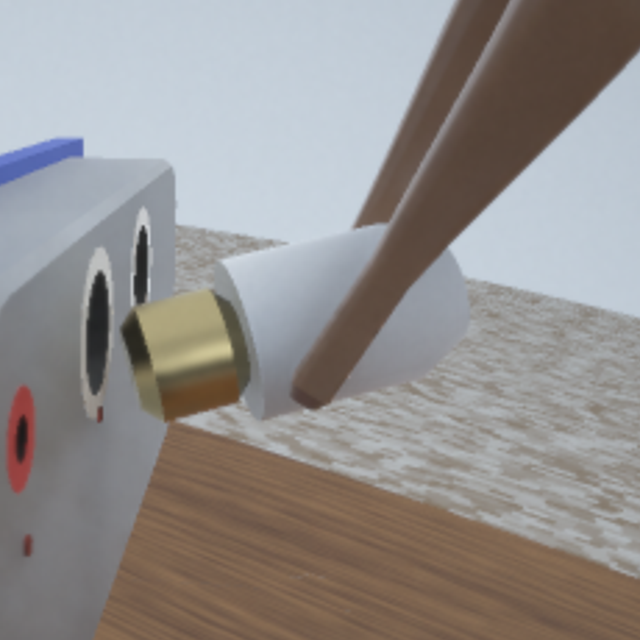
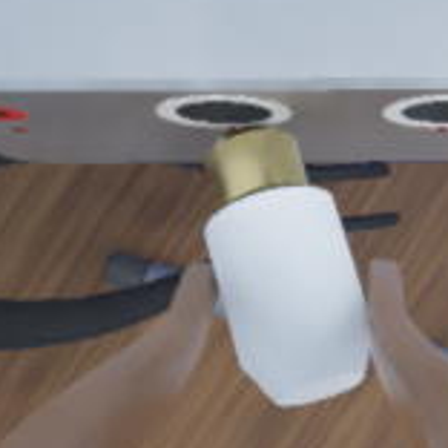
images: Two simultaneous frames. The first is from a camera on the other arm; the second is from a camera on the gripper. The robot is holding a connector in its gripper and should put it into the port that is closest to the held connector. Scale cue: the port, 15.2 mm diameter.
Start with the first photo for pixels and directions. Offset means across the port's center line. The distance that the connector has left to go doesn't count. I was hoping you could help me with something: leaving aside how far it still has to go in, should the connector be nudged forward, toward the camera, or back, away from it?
forward
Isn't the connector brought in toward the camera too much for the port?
No
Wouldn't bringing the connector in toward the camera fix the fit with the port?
Yes
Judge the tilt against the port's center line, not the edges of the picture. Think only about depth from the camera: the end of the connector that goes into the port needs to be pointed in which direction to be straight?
Away from the camera
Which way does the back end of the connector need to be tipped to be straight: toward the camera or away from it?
The back end needs to be tipped toward the camera.
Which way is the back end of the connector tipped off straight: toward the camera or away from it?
The back end is tipped away from the camera.
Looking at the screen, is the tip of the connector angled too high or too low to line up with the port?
Too low
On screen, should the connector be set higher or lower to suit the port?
higher
